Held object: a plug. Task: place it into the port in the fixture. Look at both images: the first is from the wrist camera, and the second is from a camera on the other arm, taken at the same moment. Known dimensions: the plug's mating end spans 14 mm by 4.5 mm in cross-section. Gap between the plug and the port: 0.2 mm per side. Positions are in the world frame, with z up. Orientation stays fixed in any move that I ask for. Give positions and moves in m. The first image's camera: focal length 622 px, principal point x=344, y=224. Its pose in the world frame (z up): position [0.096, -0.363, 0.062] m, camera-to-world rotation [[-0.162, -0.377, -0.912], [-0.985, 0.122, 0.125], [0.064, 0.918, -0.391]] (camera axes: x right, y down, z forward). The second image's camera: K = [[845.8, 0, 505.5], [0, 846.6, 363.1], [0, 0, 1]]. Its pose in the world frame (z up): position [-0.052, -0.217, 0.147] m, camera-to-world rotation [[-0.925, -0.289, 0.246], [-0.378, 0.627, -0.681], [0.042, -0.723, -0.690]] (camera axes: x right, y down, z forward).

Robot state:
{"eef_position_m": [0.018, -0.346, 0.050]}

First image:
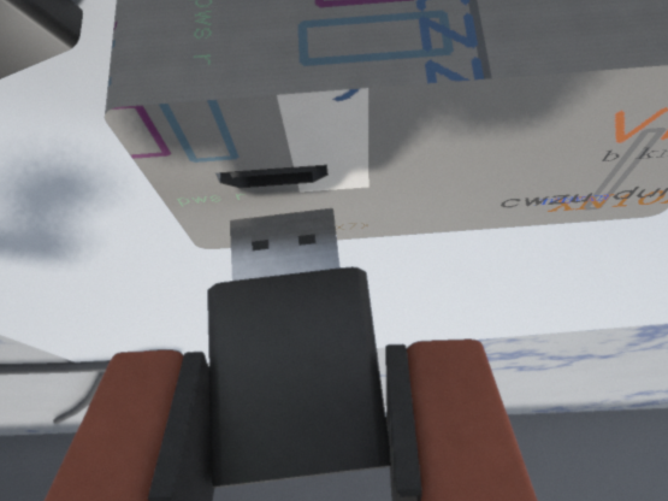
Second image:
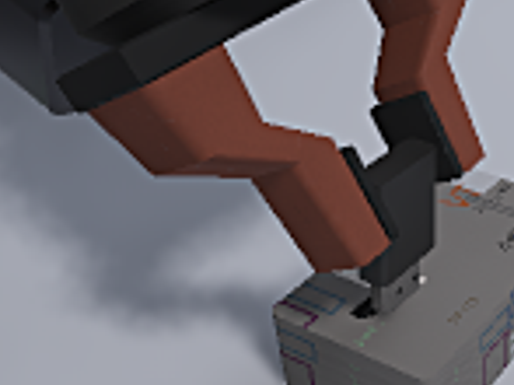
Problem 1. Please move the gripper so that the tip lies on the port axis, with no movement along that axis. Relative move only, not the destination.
[0.006, 0.000, 0.000]

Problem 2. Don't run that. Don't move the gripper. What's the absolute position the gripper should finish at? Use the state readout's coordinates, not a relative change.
[0.018, -0.346, 0.050]
